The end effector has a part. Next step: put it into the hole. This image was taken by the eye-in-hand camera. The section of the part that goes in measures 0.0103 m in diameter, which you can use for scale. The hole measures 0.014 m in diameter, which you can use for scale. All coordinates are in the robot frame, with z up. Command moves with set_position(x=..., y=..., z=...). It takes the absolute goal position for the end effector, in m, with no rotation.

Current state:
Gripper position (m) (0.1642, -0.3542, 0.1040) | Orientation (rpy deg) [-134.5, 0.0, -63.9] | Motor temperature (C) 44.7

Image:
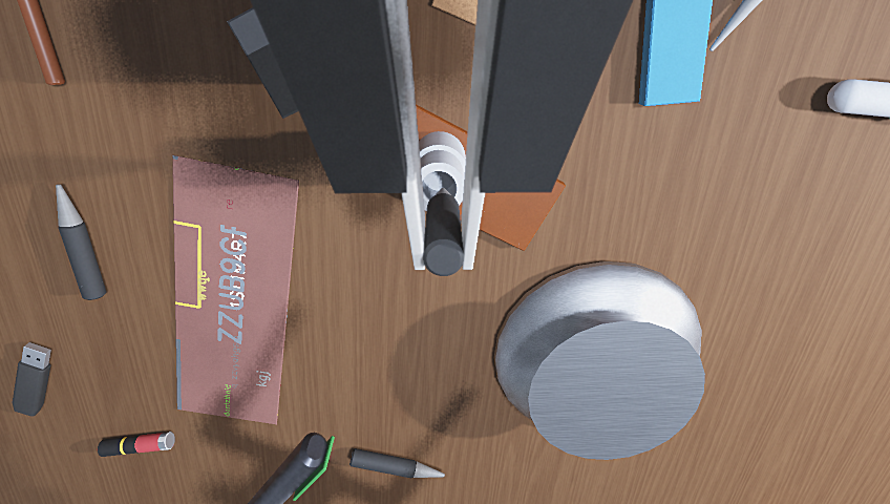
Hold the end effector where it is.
set_position(x=0.1642, y=-0.3542, z=0.1040)
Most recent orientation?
[-134.5, 0.0, -63.9]
